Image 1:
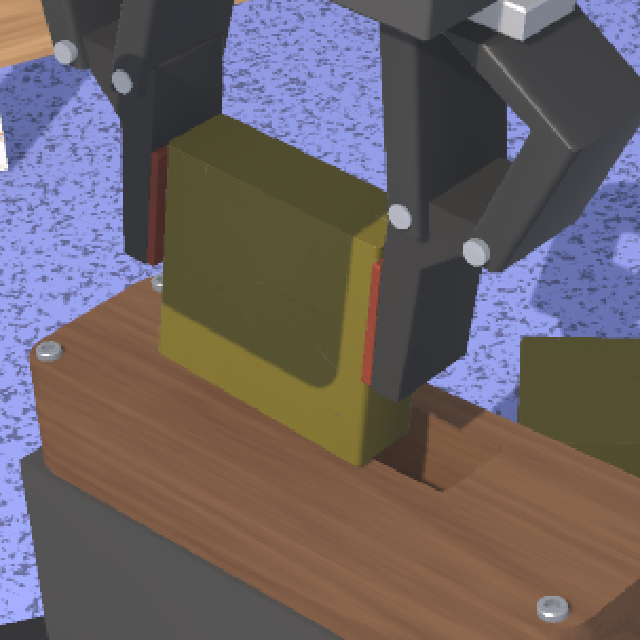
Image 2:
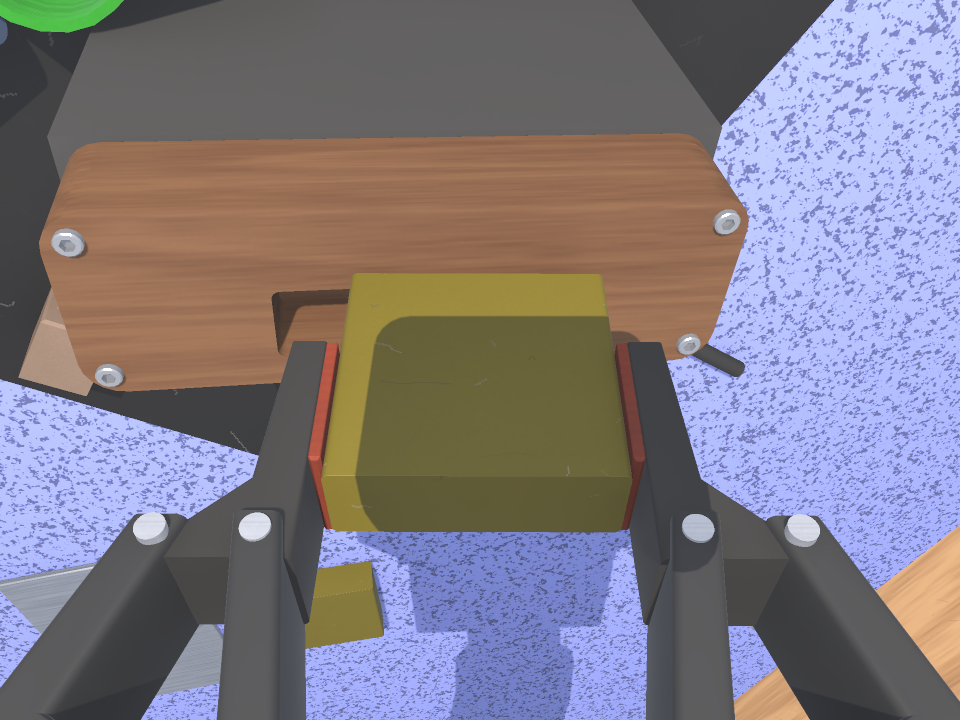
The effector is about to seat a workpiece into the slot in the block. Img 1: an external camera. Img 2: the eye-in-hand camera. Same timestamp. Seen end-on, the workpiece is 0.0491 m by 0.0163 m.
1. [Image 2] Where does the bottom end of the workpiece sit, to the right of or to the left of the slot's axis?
Right

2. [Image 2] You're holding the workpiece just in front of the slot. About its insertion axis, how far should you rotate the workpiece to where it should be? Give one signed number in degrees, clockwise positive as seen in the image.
+3.9°

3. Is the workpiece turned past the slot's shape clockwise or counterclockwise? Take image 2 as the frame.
counterclockwise

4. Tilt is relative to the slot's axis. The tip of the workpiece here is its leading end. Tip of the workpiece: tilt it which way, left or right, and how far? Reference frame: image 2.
8.9° to the left

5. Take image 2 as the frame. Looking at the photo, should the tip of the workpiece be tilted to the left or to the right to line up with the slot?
To the left.

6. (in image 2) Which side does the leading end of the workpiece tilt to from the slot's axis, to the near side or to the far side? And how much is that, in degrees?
2.5 degrees to the near side

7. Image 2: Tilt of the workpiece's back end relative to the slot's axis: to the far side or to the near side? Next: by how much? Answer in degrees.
2.5 degrees to the far side

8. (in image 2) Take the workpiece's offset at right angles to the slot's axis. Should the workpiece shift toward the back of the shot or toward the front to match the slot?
Toward the back
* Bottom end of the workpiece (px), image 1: (280, 389)
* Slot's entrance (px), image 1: (368, 420)
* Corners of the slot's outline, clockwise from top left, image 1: (240, 394), (300, 355), (504, 448), (443, 493)
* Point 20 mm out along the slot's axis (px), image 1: (359, 330)
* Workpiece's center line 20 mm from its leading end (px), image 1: (287, 303)
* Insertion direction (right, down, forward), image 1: [0.15, 0.92, 0.36]
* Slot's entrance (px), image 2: (398, 319)
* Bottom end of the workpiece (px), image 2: (477, 304)
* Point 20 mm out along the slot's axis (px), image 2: (406, 387)
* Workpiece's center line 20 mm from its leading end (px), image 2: (477, 378)
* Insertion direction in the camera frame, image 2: [-0.15, -0.68, 0.72]
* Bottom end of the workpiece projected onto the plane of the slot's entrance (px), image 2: (474, 290)
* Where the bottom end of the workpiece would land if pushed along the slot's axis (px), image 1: (282, 407)
